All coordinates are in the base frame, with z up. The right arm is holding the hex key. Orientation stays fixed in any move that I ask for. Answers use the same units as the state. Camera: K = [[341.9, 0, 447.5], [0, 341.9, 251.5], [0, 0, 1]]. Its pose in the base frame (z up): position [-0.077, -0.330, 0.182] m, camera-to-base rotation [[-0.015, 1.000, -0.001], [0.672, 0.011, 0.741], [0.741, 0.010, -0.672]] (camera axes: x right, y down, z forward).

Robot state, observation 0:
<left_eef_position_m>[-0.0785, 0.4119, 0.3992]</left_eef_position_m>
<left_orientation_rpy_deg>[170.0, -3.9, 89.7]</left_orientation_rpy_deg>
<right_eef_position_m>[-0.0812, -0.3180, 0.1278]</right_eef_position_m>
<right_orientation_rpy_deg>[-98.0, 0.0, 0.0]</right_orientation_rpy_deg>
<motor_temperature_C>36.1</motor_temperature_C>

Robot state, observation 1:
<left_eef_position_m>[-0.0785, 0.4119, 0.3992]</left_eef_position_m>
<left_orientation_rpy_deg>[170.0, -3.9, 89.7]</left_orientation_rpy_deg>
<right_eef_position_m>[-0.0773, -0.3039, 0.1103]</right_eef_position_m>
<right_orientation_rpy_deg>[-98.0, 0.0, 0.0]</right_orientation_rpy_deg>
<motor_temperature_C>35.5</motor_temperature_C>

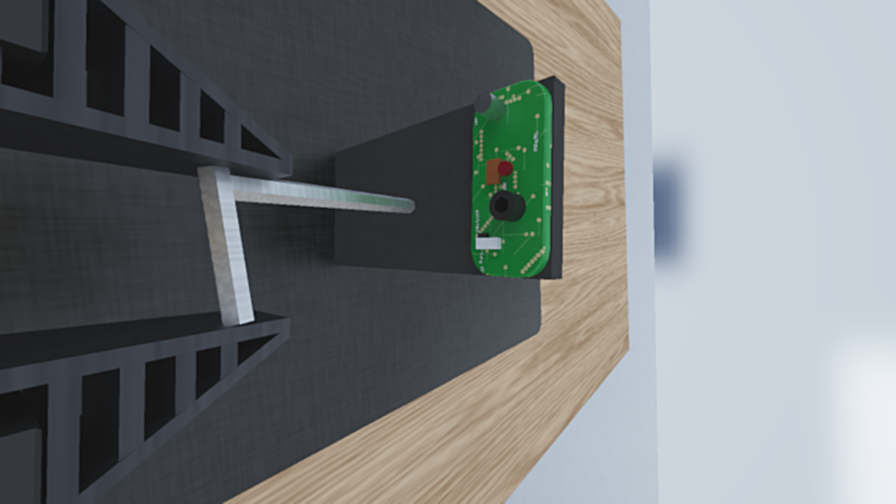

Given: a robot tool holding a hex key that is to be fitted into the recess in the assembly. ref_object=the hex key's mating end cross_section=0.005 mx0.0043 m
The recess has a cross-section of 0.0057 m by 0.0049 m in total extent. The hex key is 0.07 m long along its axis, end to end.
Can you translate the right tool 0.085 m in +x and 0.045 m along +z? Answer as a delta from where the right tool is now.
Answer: [0.0850, 0.0000, 0.0450]
